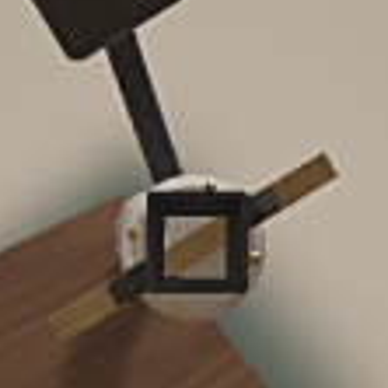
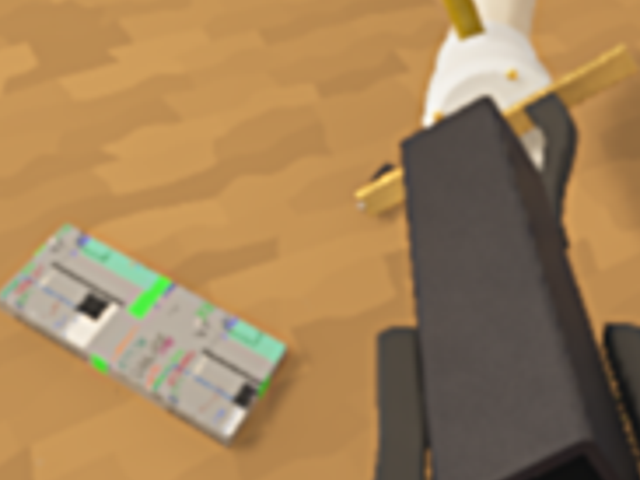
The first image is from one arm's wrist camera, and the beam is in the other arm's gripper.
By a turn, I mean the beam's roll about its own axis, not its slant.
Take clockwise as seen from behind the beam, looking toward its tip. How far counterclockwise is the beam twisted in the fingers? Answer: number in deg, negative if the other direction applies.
32
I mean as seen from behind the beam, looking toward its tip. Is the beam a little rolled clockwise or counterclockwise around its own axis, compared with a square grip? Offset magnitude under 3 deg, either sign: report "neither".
counterclockwise
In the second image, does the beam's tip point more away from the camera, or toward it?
away
